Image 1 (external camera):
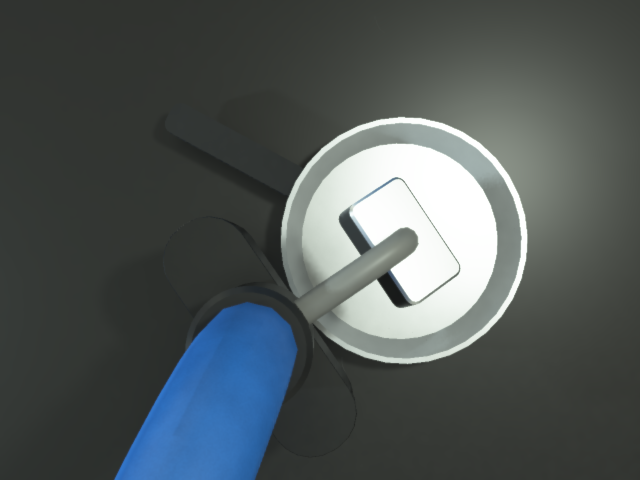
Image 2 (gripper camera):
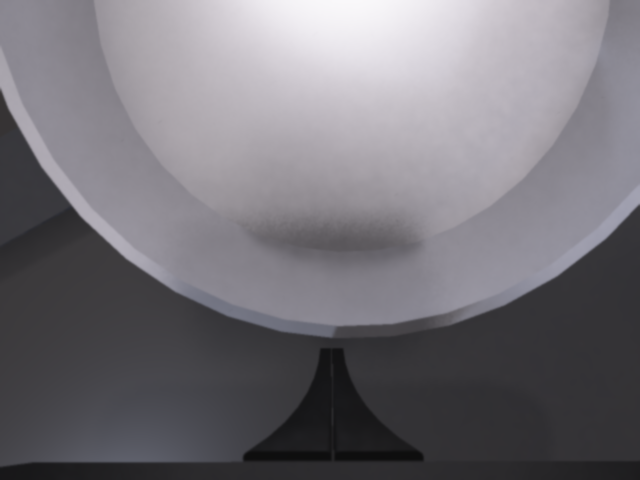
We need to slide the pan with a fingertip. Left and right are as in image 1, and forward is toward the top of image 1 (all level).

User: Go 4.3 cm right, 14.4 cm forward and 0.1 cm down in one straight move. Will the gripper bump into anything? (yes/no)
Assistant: yes
